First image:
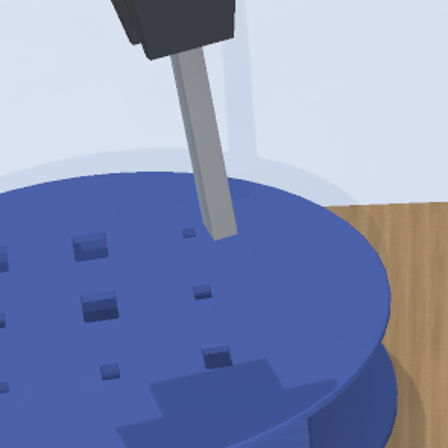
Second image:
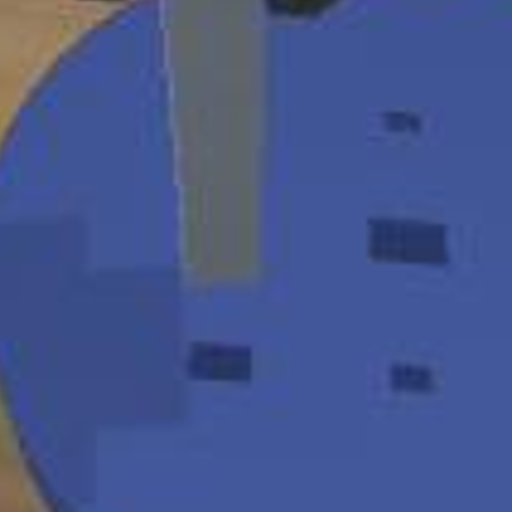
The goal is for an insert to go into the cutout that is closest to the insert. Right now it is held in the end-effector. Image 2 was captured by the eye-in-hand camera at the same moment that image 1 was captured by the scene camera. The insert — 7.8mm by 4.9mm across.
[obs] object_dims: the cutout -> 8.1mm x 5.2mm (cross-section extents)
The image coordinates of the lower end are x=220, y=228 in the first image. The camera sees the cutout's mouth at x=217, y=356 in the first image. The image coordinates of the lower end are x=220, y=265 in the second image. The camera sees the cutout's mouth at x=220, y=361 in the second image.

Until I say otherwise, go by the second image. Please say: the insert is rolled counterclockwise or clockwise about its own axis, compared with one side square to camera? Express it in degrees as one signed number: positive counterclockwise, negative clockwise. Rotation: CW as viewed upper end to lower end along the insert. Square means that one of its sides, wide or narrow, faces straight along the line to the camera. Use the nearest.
5.7
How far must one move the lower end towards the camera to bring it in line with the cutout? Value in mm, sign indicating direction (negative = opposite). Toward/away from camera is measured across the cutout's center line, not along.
-3
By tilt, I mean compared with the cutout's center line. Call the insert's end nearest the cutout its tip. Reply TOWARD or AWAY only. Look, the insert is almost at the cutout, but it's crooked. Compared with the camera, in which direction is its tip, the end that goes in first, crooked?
TOWARD
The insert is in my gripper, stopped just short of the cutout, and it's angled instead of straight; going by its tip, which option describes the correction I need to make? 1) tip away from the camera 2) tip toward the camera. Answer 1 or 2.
1
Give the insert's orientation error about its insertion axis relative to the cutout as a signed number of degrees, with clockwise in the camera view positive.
-9.4°
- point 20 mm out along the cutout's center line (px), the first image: x=207, y=269
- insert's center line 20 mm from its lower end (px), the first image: x=203, y=139
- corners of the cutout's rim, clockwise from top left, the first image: x=201, y=347, x=227, y=343, x=232, y=364, x=206, y=368
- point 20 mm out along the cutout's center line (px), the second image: x=222, y=282
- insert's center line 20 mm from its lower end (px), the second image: x=216, y=138
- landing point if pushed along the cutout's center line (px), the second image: x=217, y=383
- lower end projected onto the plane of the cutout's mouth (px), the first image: x=233, y=354
